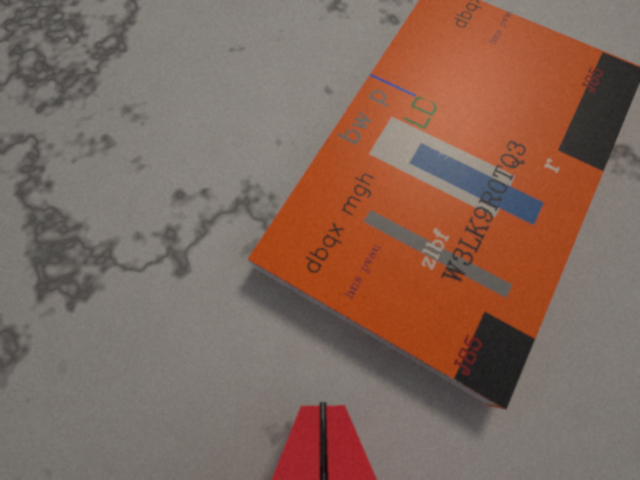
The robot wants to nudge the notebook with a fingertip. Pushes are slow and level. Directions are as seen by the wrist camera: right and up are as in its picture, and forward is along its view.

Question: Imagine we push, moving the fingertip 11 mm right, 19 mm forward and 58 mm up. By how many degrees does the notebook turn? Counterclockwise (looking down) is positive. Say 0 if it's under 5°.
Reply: -13

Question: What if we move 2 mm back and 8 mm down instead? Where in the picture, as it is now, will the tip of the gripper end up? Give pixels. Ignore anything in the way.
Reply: (323, 453)

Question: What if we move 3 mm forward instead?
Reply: (323, 417)
